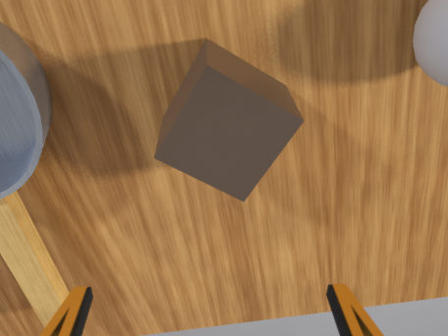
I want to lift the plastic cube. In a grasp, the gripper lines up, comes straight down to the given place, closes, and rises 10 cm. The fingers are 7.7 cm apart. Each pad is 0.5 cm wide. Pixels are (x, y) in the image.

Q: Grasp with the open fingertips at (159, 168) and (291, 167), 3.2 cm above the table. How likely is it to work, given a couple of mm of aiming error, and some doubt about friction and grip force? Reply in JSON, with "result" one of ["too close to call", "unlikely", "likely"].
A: {"result": "unlikely"}
